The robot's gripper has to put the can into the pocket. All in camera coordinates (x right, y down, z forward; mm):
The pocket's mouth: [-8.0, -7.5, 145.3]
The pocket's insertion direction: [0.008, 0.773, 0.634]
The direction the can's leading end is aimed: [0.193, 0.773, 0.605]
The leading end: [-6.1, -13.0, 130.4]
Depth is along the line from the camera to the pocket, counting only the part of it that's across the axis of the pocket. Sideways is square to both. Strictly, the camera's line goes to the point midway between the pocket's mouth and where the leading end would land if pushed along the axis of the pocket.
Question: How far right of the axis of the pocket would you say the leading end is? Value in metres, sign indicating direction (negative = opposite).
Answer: 0.0015
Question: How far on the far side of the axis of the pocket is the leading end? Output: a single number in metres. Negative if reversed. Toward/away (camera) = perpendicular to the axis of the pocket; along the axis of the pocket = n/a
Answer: -0.0081
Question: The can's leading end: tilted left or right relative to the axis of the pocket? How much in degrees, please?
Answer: right, 11 degrees
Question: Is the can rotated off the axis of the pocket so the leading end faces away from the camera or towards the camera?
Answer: towards
